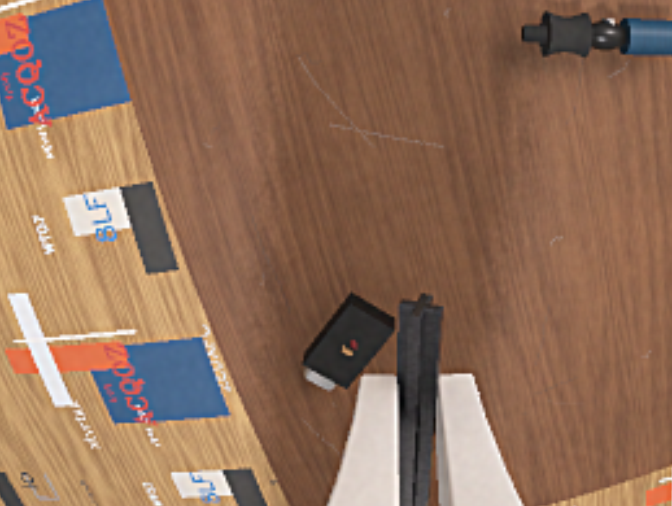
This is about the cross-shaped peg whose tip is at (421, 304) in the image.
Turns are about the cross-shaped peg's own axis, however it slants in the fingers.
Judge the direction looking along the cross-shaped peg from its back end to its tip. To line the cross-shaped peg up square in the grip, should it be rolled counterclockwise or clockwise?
clockwise
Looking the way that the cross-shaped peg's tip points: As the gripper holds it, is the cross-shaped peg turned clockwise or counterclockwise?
counterclockwise
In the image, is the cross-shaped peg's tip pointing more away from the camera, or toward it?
toward
